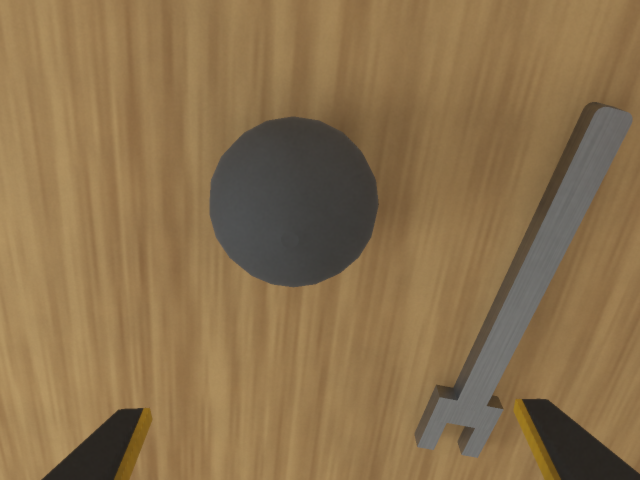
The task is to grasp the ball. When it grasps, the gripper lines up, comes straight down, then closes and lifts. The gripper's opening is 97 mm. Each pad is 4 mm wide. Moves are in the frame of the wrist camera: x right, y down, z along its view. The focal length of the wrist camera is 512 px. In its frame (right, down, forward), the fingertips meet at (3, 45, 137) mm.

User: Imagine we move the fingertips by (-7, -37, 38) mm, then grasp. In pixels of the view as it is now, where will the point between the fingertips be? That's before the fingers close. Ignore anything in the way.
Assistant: (308, 263)

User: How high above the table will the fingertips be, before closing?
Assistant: 48 mm

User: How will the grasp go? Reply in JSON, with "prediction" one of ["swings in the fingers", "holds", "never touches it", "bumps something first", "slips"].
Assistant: {"prediction": "slips"}
